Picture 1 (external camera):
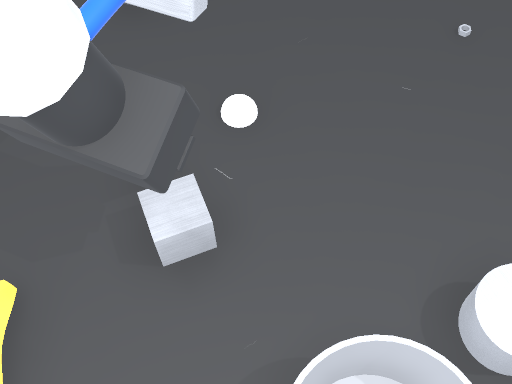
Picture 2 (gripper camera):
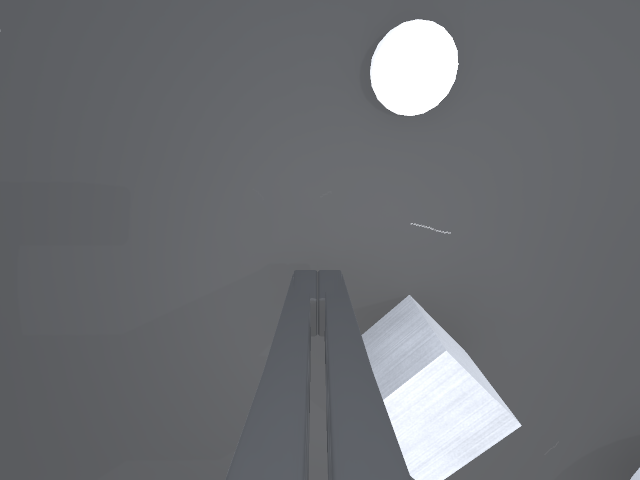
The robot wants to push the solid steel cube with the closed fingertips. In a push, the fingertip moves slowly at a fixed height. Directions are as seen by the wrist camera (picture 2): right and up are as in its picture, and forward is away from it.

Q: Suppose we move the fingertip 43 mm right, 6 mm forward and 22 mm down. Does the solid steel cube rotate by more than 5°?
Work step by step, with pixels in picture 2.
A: The push goes from (317, 288) to (424, 340).
In picture 2, it goes mostly right.
The center of mass is at (417, 383). Projected to the push's height, it's at (412, 371).
The push's line passes above the center of mass.
Pushing right, above the center of mass, turns it clockwise.
Answer: Yes.
